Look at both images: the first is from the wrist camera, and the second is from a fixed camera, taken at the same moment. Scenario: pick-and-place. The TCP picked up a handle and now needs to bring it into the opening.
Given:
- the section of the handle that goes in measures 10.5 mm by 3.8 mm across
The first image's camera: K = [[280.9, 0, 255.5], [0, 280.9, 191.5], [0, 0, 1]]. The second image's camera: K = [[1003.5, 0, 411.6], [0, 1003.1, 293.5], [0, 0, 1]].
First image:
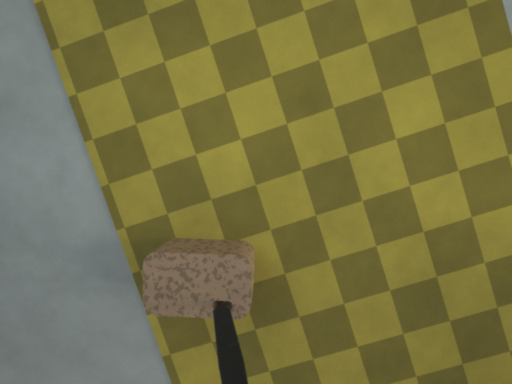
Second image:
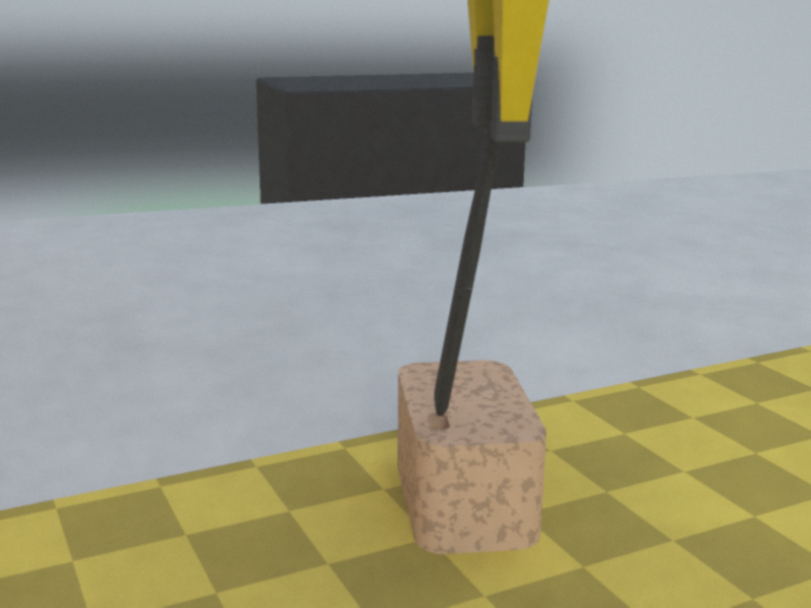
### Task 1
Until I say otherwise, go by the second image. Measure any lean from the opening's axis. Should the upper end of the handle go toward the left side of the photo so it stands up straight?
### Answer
Yes

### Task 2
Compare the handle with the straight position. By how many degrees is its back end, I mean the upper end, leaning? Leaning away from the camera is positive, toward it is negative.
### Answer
-12.5°

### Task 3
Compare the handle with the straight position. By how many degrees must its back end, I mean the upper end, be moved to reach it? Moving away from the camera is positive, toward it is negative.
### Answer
+12.5°
